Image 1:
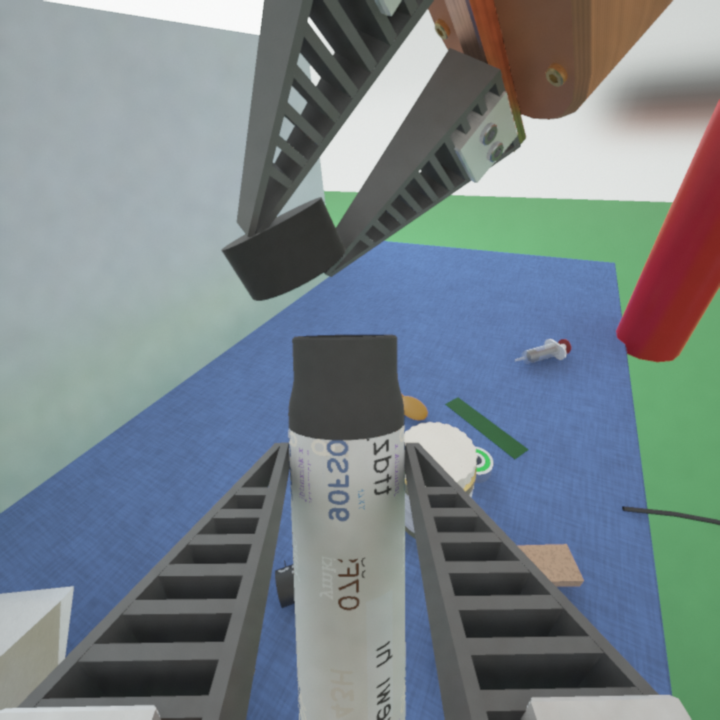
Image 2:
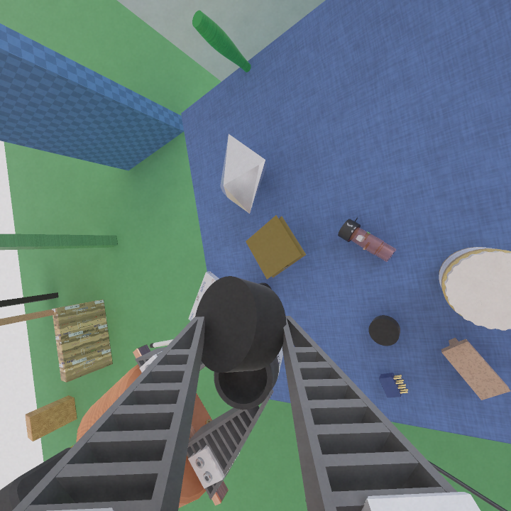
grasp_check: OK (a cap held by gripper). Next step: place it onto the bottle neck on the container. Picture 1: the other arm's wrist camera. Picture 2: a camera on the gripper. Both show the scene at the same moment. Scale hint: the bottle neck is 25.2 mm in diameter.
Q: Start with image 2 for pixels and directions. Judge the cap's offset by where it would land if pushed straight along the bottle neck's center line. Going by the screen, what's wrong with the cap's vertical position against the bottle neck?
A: It's high

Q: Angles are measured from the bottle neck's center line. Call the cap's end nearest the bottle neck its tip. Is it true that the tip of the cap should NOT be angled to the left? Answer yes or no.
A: no

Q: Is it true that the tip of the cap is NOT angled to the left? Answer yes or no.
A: yes

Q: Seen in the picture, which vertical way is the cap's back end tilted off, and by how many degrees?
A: Up, 6°

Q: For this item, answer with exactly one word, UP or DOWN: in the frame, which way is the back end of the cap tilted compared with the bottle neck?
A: UP

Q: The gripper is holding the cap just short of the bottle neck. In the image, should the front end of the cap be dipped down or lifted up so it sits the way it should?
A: up

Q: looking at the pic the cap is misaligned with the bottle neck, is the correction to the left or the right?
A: to the left

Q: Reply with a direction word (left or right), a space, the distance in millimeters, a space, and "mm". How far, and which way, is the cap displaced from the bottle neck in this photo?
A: right 7.0 mm

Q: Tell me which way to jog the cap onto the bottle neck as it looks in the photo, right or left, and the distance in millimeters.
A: Left, 7.0 millimeters
